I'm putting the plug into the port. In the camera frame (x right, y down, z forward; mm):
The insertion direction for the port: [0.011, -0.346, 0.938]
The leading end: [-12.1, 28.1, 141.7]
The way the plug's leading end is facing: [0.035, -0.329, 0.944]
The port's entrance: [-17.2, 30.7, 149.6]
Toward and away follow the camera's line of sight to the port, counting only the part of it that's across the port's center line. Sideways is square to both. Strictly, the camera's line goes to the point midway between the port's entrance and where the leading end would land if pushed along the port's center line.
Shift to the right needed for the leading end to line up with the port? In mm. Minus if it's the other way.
-4
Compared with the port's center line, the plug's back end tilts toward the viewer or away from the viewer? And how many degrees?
toward, 1°
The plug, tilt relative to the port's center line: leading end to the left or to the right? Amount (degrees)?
right, 2°
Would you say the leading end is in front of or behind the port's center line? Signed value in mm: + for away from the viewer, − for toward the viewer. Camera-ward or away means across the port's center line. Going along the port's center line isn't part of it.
-6
